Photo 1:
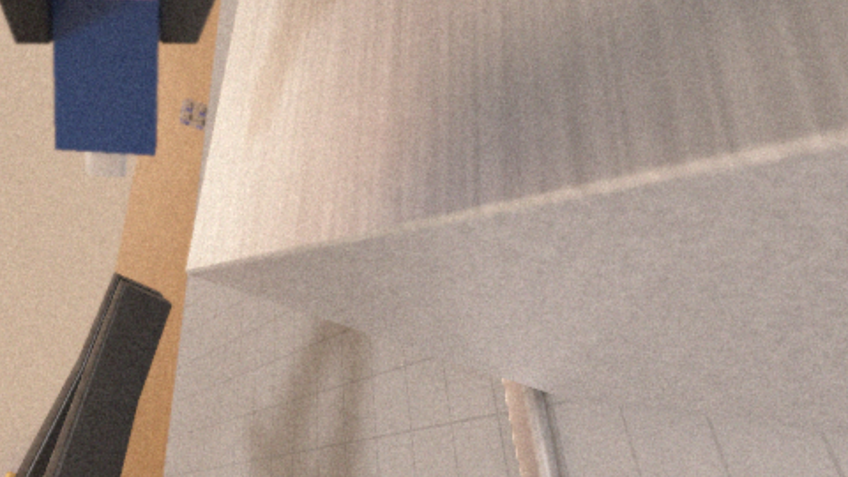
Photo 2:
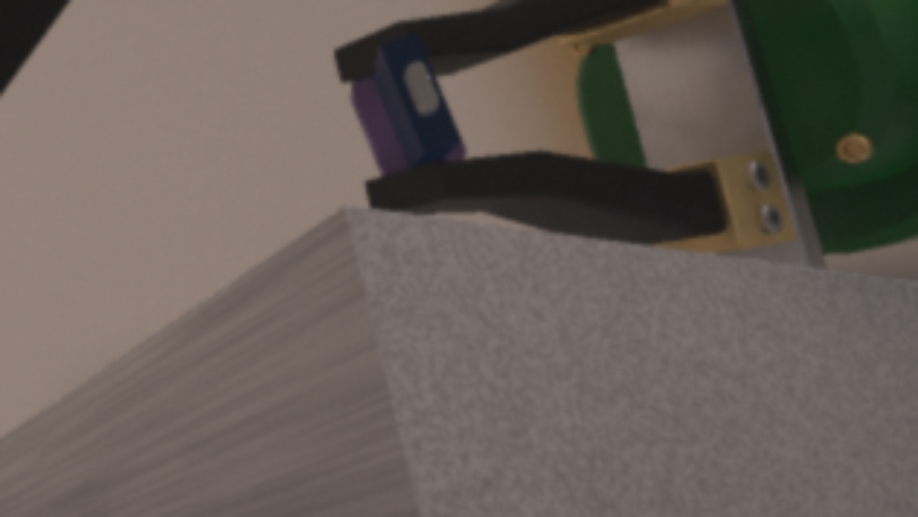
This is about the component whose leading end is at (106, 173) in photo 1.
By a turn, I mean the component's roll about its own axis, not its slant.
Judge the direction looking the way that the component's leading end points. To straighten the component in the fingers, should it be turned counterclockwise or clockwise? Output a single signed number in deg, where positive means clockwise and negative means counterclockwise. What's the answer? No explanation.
-8
